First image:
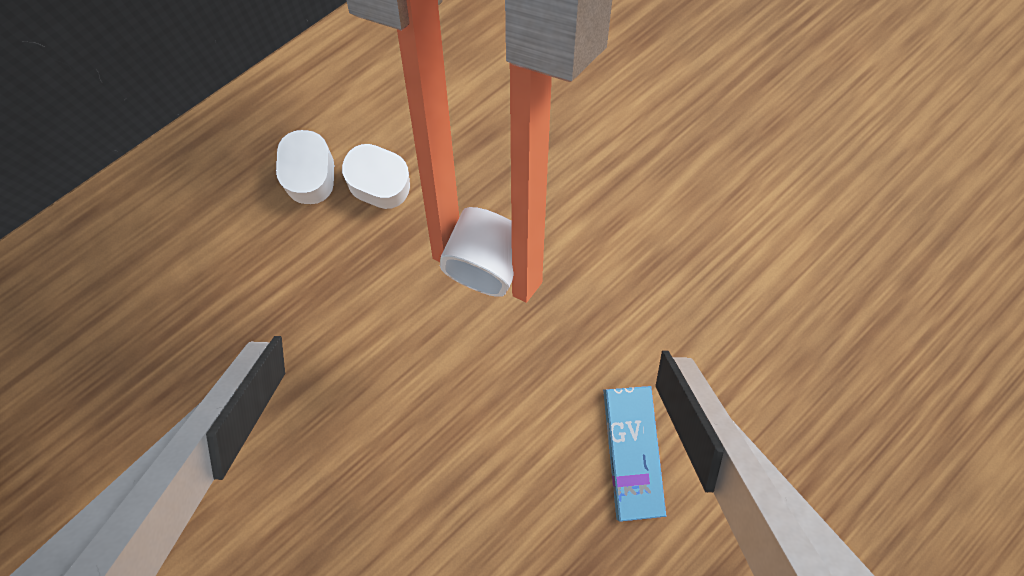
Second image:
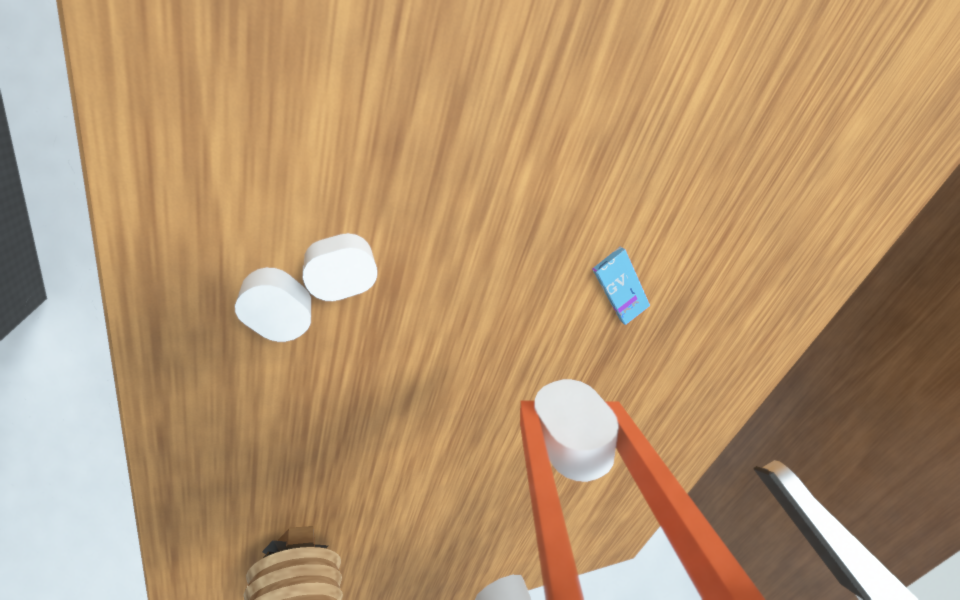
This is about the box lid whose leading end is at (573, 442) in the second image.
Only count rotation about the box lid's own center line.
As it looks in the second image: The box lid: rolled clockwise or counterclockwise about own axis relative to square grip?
counterclockwise

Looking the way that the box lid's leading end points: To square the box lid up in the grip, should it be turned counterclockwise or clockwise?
clockwise

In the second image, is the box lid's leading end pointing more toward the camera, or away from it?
away
